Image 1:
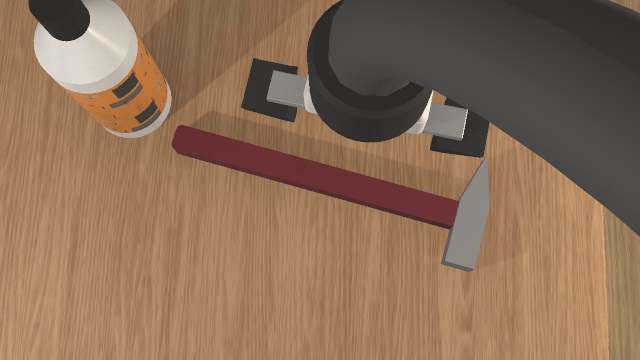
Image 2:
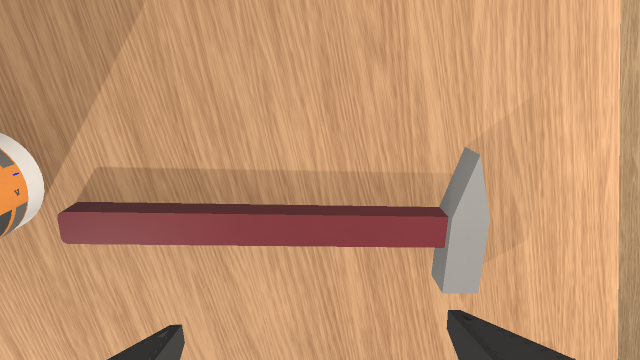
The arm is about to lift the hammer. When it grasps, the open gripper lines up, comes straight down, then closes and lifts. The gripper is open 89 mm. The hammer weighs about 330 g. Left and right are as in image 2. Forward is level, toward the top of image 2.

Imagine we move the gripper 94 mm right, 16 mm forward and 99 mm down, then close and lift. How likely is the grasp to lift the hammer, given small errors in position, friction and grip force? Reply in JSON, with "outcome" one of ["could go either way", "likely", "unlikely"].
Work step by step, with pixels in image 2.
Open fingertips: (399, 191) and (554, 184)
Their height above the table: 26 mm
Way in: clear.
Between the pads: nothing. They close 4 mm short of it.
Answer: {"outcome": "unlikely"}

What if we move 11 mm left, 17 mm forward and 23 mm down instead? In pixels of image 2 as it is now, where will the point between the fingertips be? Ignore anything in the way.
(286, 250)

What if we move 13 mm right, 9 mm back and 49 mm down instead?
(341, 275)

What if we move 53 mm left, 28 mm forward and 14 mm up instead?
(128, 278)

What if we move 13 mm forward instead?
(316, 291)

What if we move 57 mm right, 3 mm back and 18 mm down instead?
(462, 300)
